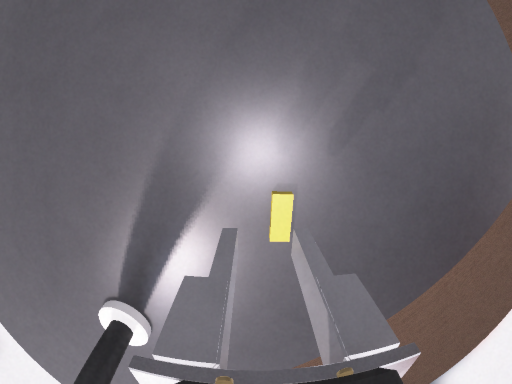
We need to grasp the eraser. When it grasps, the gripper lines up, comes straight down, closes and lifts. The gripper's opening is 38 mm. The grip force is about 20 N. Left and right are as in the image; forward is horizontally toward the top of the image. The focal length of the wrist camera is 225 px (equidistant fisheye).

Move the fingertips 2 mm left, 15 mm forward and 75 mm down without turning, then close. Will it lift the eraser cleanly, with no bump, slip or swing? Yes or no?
No
